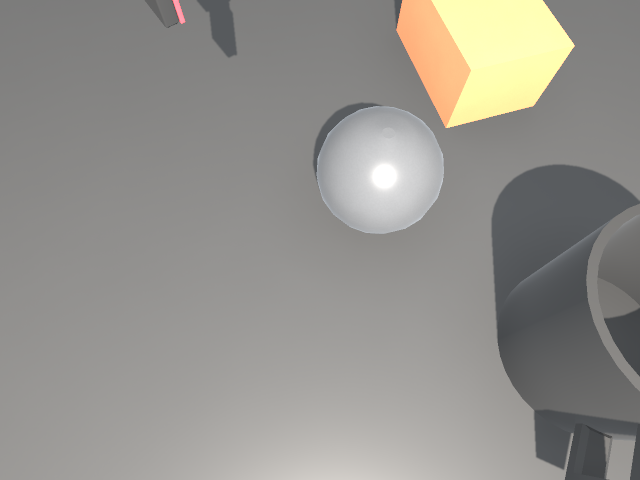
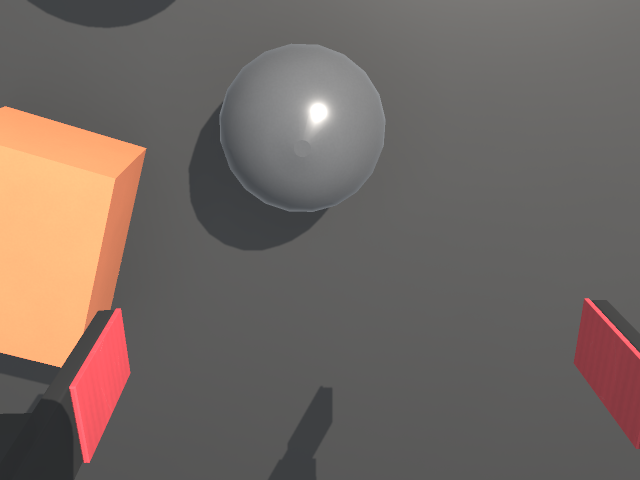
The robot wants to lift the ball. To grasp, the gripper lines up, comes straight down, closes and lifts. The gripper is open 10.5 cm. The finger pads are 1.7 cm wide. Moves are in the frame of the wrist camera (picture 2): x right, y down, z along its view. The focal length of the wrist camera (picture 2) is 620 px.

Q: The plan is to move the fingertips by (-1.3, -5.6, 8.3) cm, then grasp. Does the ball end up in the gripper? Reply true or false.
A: true
